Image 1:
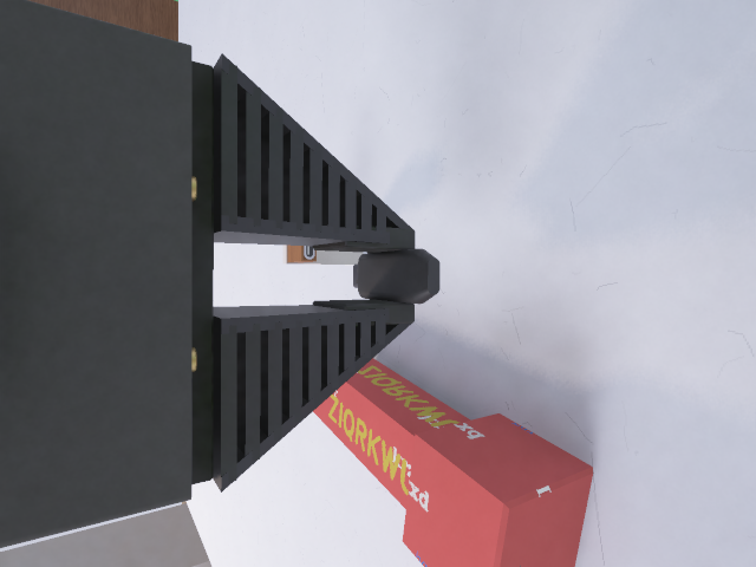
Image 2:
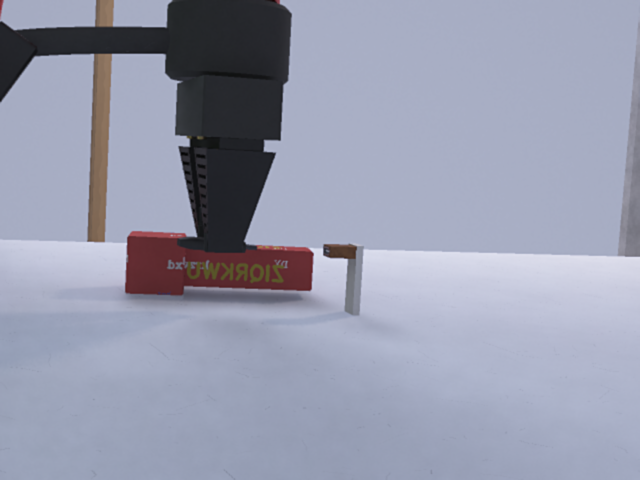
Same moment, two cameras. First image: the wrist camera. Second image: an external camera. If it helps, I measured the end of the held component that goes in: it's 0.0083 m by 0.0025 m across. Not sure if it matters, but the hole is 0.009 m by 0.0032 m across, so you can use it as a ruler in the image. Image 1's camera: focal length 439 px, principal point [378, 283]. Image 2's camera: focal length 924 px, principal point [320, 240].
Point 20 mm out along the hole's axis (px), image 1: [331, 243]
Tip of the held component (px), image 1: [355, 275]
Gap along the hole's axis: 38 mm

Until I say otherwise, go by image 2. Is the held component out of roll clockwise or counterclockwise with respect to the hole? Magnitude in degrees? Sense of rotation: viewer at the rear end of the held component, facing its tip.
Clockwise, 0.4°

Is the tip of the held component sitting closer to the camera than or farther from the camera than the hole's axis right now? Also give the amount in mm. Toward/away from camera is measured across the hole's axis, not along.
Farther, 12 mm

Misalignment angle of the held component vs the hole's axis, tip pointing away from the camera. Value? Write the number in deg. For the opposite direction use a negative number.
0.1
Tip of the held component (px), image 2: [255, 247]
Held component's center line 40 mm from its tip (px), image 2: [184, 242]
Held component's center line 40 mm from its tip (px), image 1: [426, 276]
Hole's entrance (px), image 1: [309, 246]
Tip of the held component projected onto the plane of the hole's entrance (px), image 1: [310, 275]
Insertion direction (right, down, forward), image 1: [-0.54, -0.02, 0.84]
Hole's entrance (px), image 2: [326, 251]

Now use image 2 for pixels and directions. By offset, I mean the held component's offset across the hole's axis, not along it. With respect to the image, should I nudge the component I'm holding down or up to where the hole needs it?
down

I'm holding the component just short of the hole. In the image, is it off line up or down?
up
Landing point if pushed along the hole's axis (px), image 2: [319, 249]
